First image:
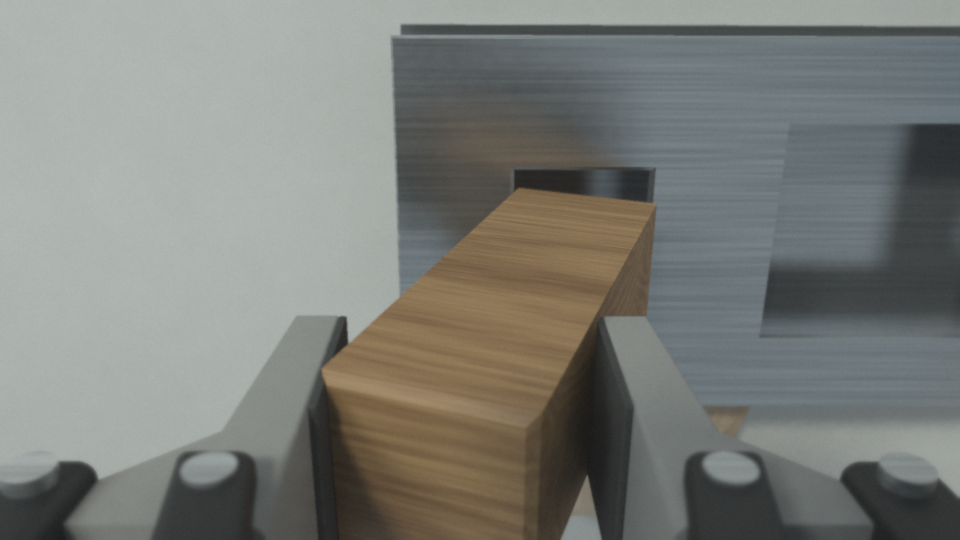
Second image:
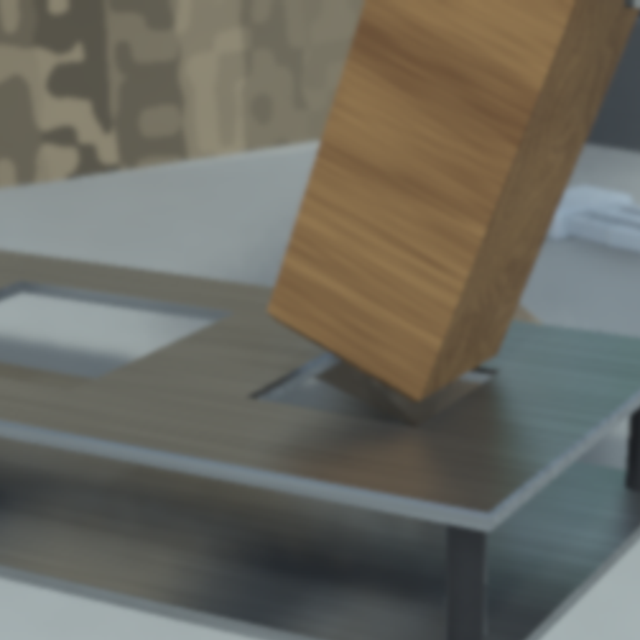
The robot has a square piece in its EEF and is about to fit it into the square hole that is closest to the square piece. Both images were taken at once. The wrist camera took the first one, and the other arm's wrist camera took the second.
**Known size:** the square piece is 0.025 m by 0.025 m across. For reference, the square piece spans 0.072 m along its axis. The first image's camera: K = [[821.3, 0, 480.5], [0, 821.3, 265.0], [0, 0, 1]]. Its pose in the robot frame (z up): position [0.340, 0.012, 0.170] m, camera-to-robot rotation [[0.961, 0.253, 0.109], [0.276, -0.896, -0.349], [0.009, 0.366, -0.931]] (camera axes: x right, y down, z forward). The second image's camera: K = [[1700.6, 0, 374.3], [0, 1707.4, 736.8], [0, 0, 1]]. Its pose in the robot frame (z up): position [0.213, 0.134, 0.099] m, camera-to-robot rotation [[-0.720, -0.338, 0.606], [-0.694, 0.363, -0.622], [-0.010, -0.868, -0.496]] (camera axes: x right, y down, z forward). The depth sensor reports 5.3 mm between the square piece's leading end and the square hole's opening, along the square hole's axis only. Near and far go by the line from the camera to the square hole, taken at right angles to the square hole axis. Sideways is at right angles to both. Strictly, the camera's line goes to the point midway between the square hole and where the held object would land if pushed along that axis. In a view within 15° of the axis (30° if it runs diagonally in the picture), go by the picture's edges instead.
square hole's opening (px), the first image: (579, 235)
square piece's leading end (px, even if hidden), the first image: (583, 258)
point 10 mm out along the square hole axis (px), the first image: (586, 254)
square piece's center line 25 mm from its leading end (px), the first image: (545, 315)
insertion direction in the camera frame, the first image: [-0.01, -0.37, 0.93]
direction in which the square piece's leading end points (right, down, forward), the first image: [0.35, -0.37, 0.86]
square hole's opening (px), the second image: (375, 383)
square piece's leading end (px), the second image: (382, 341)
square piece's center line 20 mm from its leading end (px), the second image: (431, 208)
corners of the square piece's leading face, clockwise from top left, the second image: (275, 321), (355, 285), (484, 360), (413, 401)
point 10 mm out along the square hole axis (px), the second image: (375, 312)
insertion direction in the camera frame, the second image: [0.01, 0.87, 0.50]
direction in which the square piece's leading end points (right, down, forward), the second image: [-0.32, 0.74, 0.59]
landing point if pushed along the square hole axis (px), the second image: (383, 378)
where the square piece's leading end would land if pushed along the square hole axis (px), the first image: (580, 248)
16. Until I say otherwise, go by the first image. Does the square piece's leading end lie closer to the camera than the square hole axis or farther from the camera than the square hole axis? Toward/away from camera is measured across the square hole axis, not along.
farther
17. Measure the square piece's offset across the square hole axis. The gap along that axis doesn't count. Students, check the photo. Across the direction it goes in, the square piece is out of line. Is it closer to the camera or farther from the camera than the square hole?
Farther
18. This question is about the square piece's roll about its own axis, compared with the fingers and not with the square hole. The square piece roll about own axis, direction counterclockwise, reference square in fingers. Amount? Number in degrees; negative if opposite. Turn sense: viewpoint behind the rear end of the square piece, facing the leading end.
0.3
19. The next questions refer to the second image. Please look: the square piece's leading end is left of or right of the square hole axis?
right
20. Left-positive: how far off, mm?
-1 mm
